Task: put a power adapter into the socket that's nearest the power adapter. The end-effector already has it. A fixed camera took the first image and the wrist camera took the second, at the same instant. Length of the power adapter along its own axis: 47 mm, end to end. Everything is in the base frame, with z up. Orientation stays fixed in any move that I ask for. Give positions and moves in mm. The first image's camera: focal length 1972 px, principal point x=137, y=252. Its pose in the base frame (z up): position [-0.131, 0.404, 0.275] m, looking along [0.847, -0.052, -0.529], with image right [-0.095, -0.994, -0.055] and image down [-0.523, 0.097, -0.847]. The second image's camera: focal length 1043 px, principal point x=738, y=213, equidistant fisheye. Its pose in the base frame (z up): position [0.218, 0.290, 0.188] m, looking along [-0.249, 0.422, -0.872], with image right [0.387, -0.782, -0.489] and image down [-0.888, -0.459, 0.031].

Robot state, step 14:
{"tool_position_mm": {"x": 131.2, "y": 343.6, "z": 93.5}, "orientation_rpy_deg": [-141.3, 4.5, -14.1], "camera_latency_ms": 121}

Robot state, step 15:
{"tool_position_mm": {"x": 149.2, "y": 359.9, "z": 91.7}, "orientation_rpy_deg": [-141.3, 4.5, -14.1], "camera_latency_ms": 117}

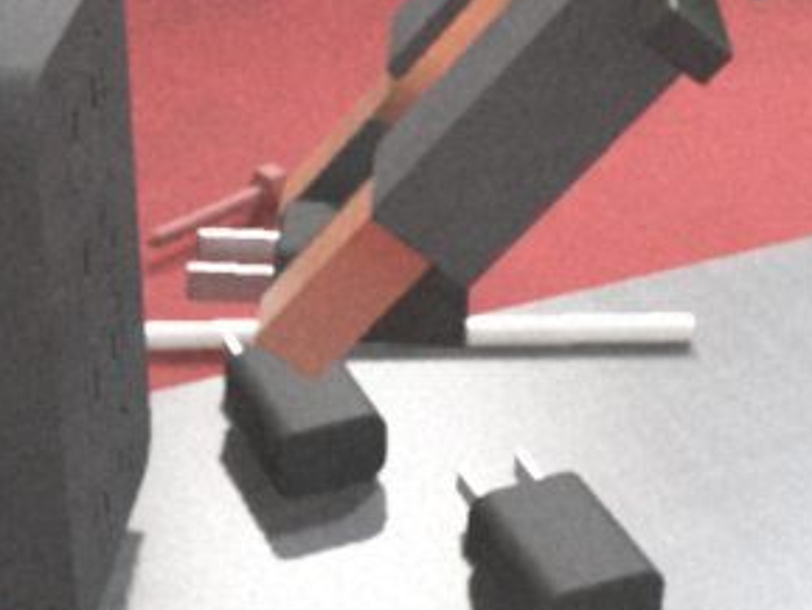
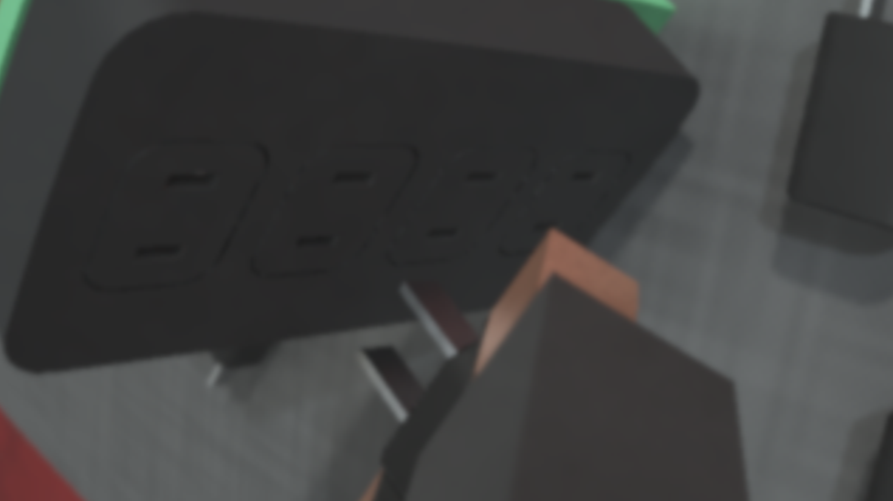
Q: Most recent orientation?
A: [-141.3, 4.5, -14.1]
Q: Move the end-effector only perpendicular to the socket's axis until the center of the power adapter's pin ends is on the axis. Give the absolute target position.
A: {"x": 151.3, "y": 359.2, "z": 92.9}
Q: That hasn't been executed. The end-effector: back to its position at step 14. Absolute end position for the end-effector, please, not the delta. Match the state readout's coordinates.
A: {"x": 131.2, "y": 343.6, "z": 93.5}
